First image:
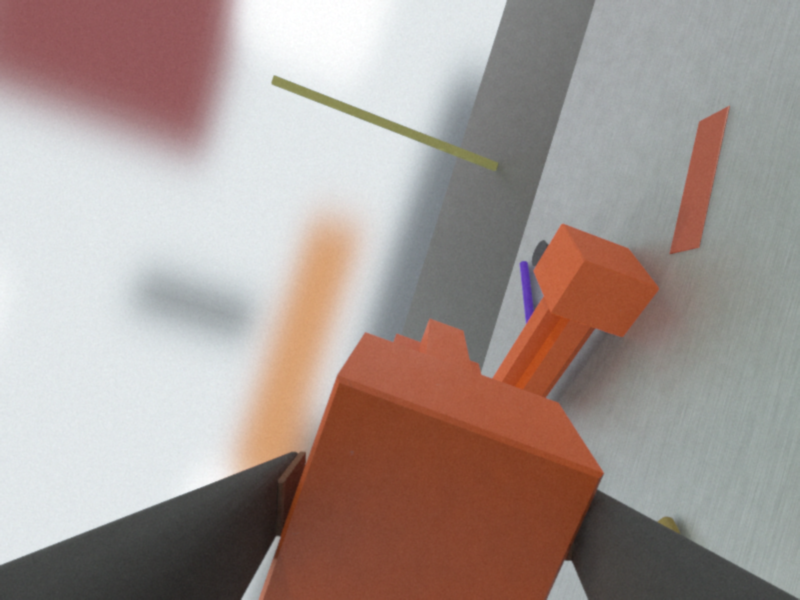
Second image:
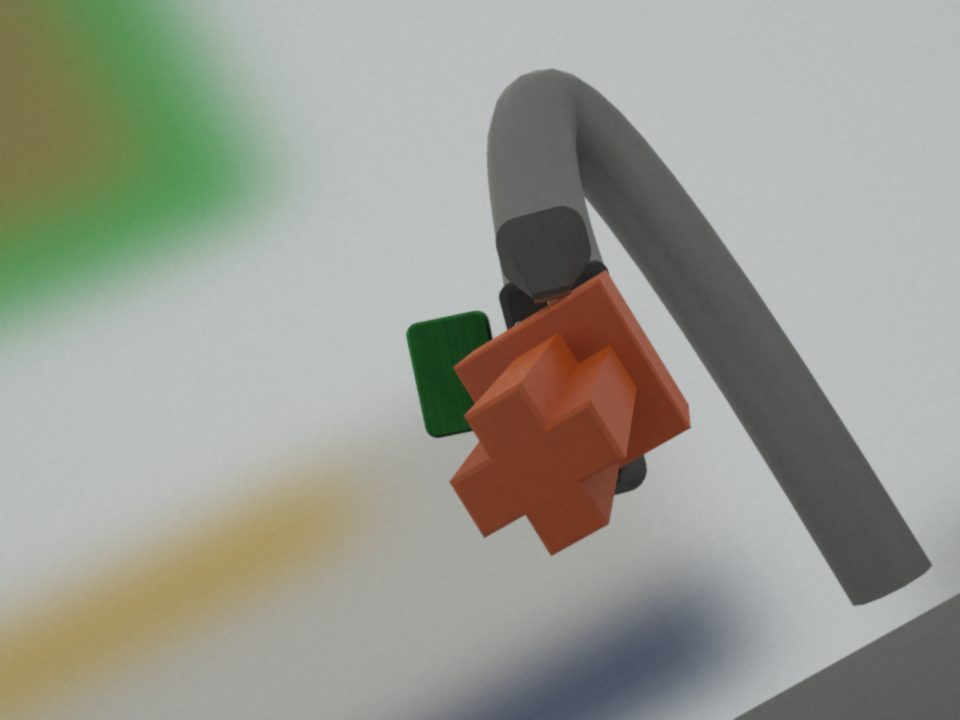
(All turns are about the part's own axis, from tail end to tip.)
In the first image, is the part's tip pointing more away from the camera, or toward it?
away
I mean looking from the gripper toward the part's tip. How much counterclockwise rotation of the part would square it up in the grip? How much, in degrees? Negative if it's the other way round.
17.1
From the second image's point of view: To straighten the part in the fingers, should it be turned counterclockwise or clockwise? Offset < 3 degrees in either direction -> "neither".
clockwise
